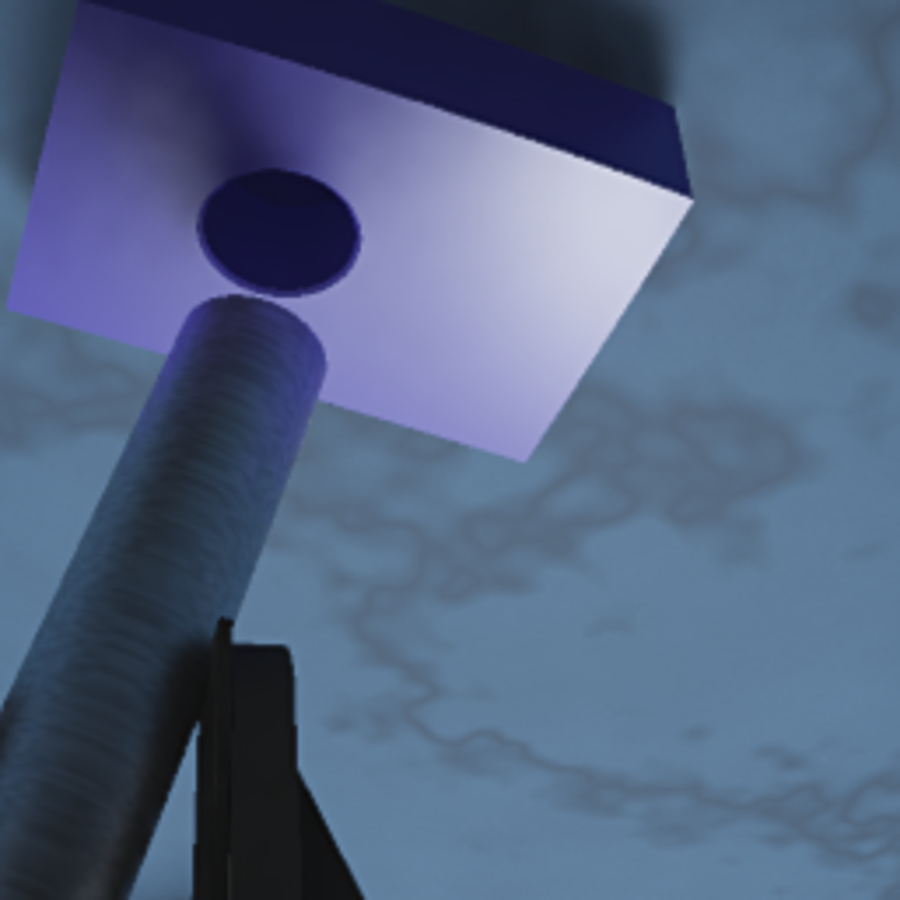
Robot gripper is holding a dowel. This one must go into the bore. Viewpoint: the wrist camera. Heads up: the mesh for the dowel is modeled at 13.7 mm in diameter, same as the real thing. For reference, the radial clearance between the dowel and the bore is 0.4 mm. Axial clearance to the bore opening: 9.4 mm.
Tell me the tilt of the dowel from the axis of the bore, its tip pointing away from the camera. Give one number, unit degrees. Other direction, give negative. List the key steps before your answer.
If it were straight, the dowel would be seen about 43° from end-on
It's seen about 45° from end-on
Its tail end leans 45 - 43 = 2° farther from the camera, so its tip points closer to the camera
Final answer: -2
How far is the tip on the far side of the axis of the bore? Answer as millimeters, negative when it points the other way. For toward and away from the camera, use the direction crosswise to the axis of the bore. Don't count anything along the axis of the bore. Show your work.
Tip at [258, 340], bore at [279, 235]
Gap along the axis ≈ 9.4 mm
Pushed straight in, it lands at [269, 273]
Its miss has a component of 39.3 px farther from the camera
Scale that way ≈ 8.1 px/mm
Offset = 39.3 / 8.1 = 4.9 mm
Final answer: 4.9
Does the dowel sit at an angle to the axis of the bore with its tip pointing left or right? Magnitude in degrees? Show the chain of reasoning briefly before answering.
Tip at [258, 340]
50 mm back along its center line: [59, 810]
If it were straight, that would be at [173, 833]
The difference has a component of 116.4 px left
At about 14.26 px/mm, that's 116.4 / 14.26 = 8.2 mm
Its tail end leans asin(8.2 / 50) = 9° that way, so its tip points right
Final answer: right, 9 degrees
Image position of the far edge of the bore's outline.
[269, 292]
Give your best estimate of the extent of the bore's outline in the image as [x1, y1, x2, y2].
[202, 173, 356, 293]
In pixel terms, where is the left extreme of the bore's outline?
[202, 223]
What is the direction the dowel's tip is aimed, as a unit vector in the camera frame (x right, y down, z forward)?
[0.34, -0.73, 0.59]
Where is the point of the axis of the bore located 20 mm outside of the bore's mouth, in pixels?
[254, 385]
